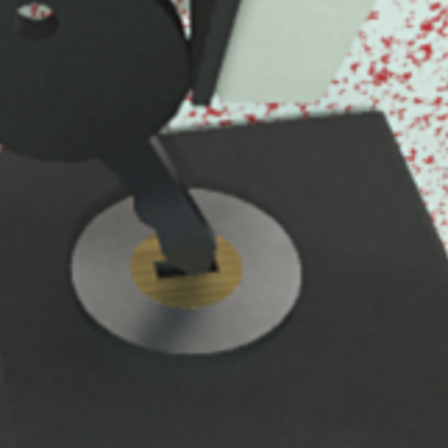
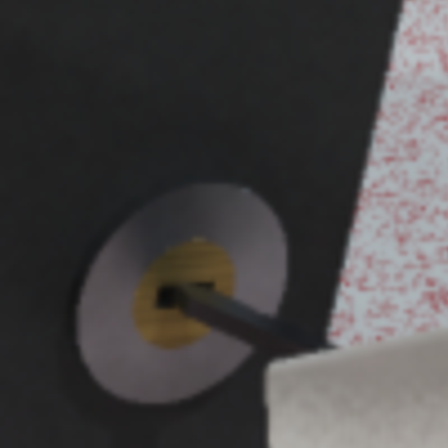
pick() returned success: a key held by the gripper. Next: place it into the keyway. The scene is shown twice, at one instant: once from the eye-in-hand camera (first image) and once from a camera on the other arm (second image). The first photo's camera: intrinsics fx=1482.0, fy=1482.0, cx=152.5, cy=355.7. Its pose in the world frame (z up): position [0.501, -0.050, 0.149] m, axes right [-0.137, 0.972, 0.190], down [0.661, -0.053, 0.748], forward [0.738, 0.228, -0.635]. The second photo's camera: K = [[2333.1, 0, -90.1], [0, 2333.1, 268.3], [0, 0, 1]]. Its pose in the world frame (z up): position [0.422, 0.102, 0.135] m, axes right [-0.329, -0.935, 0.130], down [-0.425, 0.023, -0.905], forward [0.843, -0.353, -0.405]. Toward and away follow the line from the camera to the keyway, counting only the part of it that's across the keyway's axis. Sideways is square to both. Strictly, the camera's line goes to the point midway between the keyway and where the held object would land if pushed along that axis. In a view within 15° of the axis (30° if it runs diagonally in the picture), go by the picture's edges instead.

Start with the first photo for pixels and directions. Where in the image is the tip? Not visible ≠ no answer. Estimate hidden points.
(199, 266)
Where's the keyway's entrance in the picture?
(186, 267)
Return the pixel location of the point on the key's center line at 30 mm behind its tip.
(78, 77)
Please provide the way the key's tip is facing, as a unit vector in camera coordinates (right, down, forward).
[0.40, 0.55, 0.73]
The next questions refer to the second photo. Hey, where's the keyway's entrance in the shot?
(184, 295)
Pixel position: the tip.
(178, 291)
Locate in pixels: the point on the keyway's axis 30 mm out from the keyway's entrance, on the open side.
(356, 435)
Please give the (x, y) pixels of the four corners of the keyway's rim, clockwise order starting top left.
(158, 285), (215, 280), (210, 304), (153, 309)
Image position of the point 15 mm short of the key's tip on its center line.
(305, 348)
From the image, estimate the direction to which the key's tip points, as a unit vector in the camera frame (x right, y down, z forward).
[-0.77, -0.36, 0.52]
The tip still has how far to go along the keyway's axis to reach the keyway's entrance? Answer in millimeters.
0.6 mm
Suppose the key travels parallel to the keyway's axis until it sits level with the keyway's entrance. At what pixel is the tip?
(174, 289)
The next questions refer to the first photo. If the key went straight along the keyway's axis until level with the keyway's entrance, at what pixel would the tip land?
(199, 270)
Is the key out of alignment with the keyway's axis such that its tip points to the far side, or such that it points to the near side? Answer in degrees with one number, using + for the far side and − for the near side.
6
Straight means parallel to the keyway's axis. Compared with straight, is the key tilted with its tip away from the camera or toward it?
It's tilted with its tip away from the camera.
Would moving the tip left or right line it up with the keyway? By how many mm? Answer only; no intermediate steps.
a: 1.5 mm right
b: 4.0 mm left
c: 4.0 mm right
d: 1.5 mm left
d
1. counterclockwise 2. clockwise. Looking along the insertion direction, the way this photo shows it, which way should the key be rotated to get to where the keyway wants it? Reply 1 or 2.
1
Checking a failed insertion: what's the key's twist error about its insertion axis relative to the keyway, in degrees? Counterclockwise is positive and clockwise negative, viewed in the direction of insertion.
-9°
